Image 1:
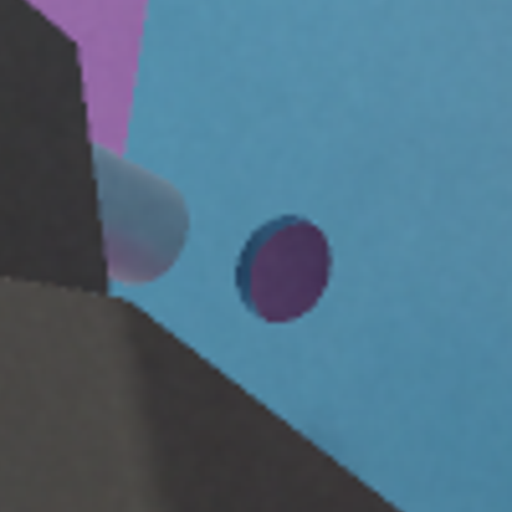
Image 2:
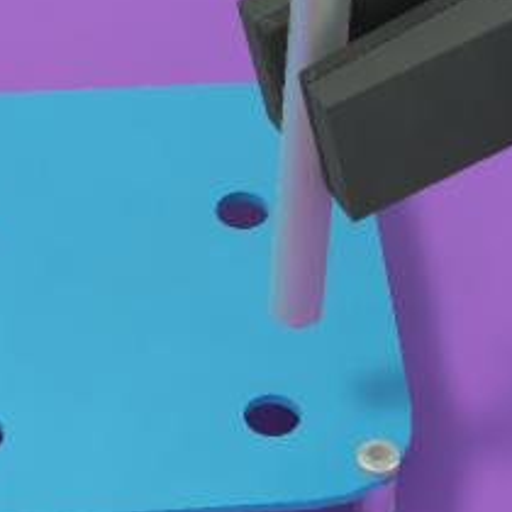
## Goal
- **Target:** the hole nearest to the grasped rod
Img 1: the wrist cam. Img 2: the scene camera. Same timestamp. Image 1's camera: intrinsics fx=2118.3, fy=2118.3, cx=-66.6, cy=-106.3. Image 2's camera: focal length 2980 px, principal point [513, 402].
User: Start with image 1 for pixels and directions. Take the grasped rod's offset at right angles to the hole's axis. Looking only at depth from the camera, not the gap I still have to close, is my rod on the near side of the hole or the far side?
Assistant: It's on the near side.
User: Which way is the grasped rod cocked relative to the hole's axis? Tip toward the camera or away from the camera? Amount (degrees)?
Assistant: 3° away
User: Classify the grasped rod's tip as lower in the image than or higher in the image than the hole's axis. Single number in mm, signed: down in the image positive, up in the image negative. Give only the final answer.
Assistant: 1.9
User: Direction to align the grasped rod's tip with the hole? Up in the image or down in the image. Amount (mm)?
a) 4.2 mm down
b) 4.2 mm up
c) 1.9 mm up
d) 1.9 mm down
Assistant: c
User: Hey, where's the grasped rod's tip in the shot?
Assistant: [140, 229]
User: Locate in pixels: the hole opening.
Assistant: [283, 268]
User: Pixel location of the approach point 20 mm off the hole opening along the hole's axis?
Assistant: [108, 178]
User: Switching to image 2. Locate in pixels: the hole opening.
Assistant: [272, 415]
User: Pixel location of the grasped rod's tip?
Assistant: [295, 310]
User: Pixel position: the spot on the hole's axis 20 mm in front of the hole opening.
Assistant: [277, 306]
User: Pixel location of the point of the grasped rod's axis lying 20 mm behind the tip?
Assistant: [305, 187]
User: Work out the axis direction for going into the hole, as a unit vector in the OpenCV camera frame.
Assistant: [-0.09, 0.67, 0.74]
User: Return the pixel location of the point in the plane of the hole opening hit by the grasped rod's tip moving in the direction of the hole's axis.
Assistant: [291, 406]
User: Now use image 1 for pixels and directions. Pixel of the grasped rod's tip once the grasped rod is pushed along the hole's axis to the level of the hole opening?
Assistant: [295, 307]
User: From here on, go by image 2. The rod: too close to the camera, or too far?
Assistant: Too far
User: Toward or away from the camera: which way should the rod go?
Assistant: Toward the camera
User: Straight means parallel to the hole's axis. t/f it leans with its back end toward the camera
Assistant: false
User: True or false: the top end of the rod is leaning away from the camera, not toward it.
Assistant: True
